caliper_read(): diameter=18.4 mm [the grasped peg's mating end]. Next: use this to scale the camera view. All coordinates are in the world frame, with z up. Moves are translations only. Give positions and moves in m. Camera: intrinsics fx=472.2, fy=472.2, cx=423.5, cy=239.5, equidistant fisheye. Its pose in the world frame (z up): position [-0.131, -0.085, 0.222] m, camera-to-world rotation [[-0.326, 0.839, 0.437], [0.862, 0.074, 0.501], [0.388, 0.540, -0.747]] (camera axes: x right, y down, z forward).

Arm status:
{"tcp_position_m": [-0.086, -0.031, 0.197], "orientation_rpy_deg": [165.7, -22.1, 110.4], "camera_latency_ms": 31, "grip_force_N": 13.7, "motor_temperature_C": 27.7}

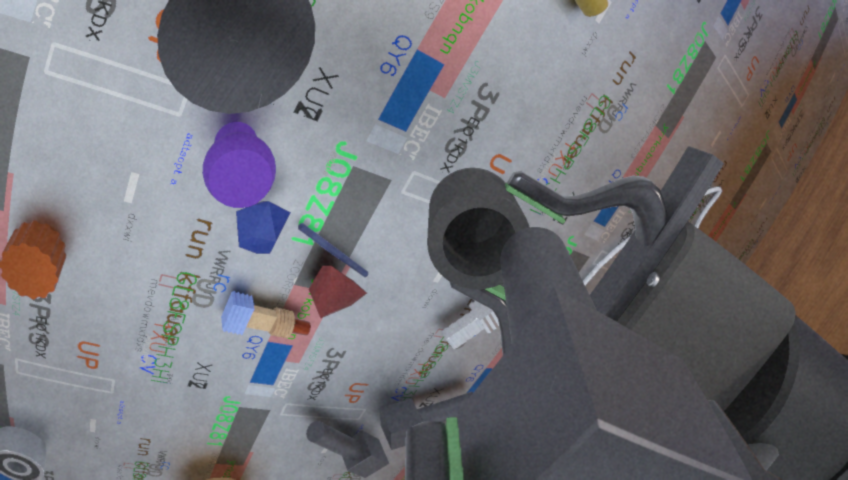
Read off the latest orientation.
[165.7, -22.1, 110.4]
